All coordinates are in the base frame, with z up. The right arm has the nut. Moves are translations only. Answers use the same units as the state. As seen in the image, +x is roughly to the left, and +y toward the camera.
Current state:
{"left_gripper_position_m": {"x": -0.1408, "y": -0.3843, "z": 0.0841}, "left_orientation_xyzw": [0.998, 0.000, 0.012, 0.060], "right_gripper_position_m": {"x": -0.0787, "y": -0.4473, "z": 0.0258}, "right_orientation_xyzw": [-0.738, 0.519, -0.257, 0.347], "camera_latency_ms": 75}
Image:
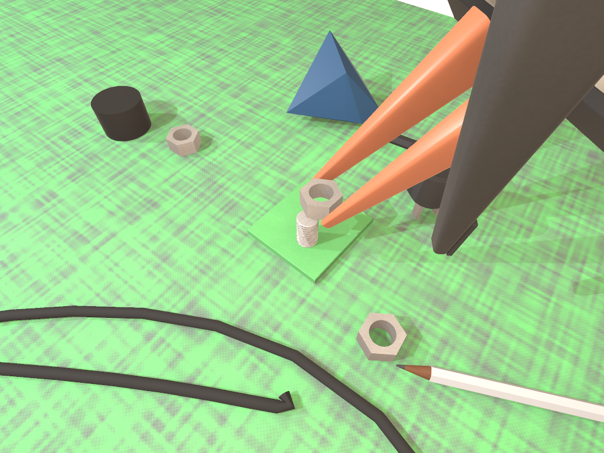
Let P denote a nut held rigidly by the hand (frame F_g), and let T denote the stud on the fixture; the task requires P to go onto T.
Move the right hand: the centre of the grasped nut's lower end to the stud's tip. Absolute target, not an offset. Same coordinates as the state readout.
{"x": -0.0721, "y": -0.4407, "z": 0.0240}
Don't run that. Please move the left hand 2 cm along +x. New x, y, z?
{"x": -0.1208, "y": -0.3843, "z": 0.0841}
